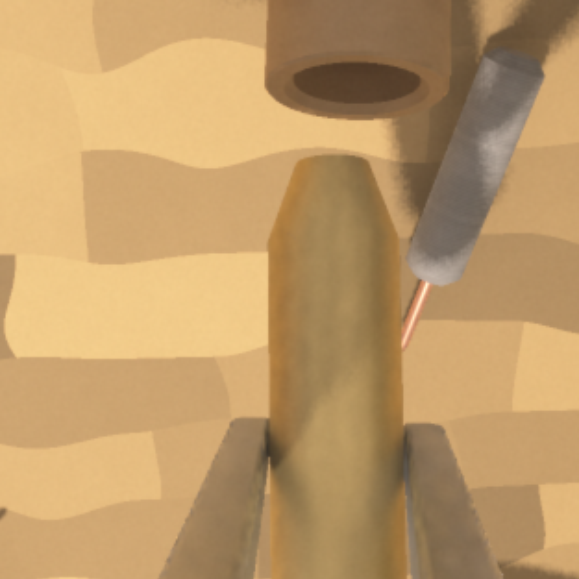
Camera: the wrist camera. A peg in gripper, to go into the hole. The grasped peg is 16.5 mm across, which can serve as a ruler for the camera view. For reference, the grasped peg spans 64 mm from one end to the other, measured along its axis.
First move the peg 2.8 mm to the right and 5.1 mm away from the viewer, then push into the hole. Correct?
No. Swing the peg's back end 3° to the left and 2° toward the viewer, pivoting on its tip. Then make that move, and slide it straight in.
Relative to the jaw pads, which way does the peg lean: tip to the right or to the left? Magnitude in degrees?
Left, 3°
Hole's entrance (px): [356, 90]
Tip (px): [332, 163]
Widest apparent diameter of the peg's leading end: 73 px
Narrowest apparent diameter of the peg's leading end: 19 px
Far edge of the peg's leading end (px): [332, 172]
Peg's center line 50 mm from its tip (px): [338, 568]
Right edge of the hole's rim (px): [420, 91]
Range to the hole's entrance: 13.9 cm
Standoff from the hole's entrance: 11.6 mm
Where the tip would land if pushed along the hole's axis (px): [335, 75]
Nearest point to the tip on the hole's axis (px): [353, 175]
